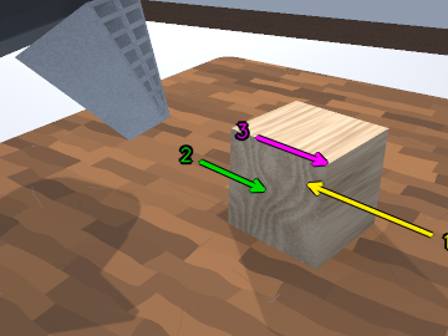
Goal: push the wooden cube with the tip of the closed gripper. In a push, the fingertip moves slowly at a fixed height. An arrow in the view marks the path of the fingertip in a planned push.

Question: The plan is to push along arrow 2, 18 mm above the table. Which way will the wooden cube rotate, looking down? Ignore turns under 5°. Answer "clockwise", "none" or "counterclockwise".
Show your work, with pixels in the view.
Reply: The push goes from (201, 161) to (262, 189).
In the view, it goes mostly right.
The center of mass is at (305, 177). Projected to the push's height, it's at (303, 194).
The push's line passes below the center of mass.
Pushing right, below the center of mass, turns it counterclockwise.
Answer: counterclockwise
